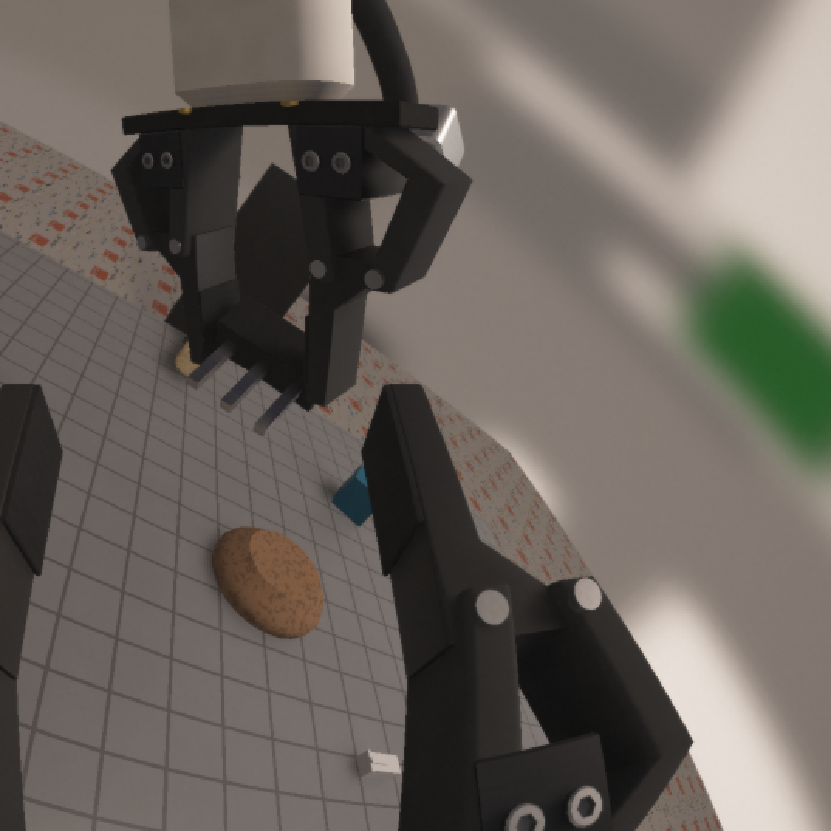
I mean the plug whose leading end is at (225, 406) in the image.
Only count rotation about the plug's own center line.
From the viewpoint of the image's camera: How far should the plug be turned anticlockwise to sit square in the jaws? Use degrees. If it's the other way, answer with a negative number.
25

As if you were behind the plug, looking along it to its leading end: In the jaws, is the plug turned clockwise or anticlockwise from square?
Anticlockwise
